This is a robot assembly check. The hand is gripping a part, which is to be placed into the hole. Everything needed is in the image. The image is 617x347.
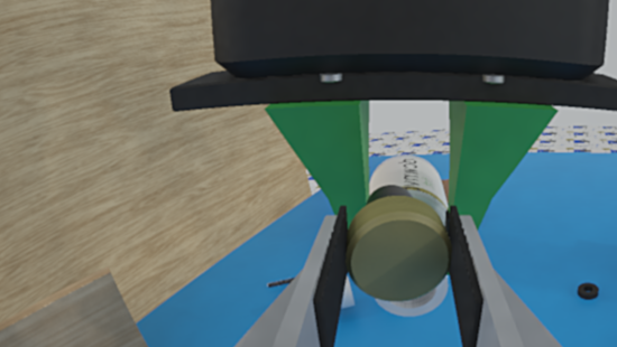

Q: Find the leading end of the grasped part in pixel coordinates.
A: (390, 207)

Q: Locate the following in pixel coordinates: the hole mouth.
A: (409, 287)

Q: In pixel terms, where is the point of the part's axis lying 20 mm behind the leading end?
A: (398, 253)

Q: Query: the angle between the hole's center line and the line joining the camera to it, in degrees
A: 36 degrees

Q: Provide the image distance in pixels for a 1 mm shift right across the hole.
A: 3.8

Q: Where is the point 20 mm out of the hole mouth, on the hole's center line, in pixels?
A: (411, 339)

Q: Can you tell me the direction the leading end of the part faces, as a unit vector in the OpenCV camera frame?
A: [-0.09, -0.46, 0.88]

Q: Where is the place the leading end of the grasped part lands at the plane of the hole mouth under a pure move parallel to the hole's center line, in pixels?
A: (390, 204)

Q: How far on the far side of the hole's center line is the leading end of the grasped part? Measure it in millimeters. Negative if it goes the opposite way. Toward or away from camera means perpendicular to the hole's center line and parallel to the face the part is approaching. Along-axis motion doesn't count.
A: -23.7

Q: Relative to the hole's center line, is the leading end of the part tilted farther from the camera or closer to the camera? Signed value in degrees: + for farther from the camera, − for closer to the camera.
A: -1

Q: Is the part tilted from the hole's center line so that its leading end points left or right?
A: Left

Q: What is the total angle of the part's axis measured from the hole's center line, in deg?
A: 5 degrees
